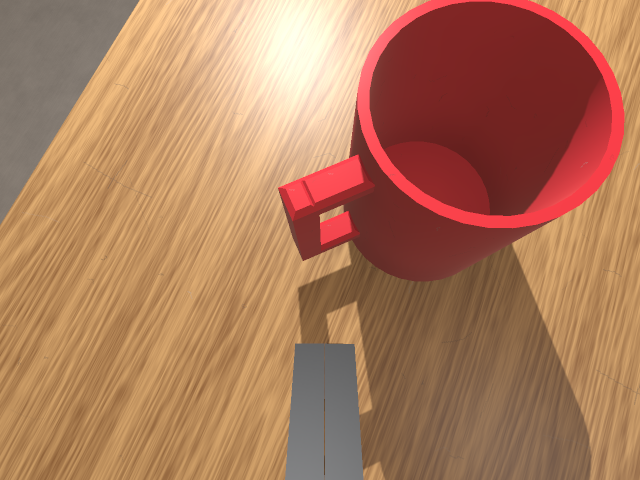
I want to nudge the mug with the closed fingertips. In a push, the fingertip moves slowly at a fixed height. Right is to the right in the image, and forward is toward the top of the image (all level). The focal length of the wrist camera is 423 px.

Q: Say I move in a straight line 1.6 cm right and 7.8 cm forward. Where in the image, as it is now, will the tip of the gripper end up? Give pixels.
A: [368, 132]

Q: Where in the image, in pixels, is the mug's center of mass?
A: [426, 180]

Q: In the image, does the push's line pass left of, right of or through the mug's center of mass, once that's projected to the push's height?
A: Left of it

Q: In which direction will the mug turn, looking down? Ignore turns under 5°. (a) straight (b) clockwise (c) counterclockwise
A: b

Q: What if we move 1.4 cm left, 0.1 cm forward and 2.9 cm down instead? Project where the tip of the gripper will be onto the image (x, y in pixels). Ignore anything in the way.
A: [286, 356]

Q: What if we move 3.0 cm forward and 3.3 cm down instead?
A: [324, 283]

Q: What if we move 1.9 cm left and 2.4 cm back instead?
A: [261, 448]

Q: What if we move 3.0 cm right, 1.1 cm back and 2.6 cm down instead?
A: [406, 391]

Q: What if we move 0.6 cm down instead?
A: [324, 362]

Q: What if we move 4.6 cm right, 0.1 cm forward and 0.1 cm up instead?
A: [475, 358]

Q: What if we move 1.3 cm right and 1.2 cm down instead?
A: [363, 361]
